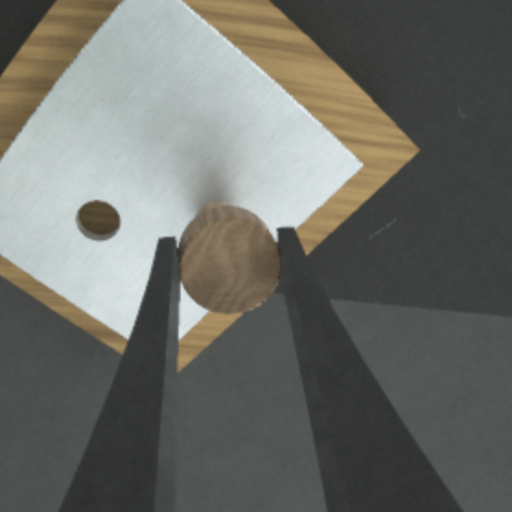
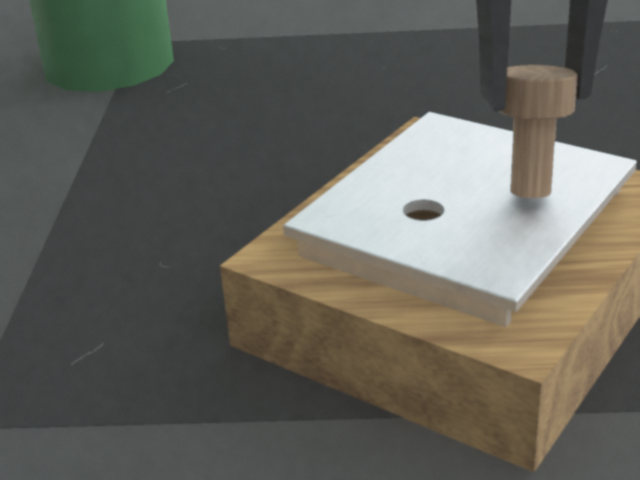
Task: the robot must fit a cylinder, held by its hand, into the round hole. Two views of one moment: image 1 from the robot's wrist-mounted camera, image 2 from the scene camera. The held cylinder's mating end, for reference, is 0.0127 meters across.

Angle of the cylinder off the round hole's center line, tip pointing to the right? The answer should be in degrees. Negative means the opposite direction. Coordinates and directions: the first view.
-1
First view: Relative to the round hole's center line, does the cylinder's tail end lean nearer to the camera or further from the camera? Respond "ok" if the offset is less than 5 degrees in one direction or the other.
nearer
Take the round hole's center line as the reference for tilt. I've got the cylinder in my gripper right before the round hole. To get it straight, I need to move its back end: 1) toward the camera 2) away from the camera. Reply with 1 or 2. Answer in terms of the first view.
2
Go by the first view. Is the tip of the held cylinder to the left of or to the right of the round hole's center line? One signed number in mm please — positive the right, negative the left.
+33
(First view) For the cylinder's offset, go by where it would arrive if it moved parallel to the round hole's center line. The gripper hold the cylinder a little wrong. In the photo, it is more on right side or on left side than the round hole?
Right side
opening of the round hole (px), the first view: (98, 221)
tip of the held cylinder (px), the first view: (217, 223)
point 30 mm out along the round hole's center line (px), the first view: (80, 277)
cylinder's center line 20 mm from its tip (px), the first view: (223, 244)
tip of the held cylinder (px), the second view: (530, 191)
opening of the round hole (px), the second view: (423, 209)
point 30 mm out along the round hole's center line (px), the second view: (423, 122)
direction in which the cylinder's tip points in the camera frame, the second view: [0.02, 0.93, 0.36]
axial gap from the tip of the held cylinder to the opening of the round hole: 2 mm
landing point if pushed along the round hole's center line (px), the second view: (530, 198)
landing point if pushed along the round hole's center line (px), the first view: (216, 219)
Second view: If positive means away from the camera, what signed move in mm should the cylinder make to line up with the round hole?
-9 mm
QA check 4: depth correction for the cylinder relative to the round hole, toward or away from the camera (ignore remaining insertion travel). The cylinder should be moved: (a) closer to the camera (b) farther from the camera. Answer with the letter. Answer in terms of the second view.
a
